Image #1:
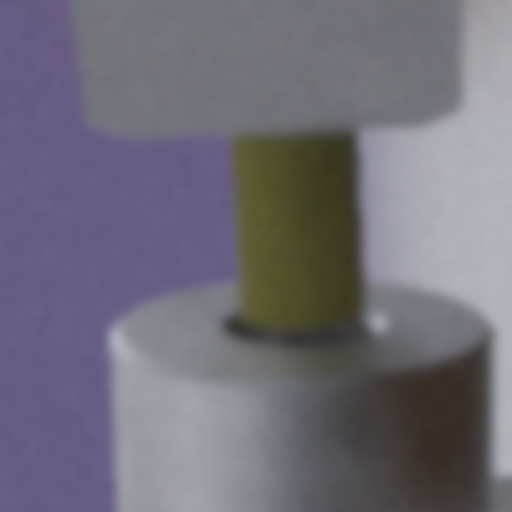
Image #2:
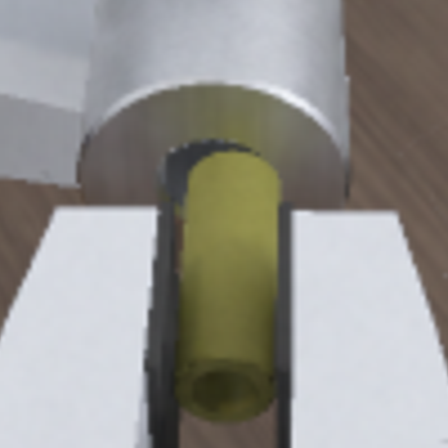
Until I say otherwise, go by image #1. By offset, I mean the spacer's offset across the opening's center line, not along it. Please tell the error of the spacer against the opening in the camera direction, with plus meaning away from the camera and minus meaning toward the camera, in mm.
+1.4 mm
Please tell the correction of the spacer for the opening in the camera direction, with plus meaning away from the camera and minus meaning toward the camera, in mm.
-1.4 mm
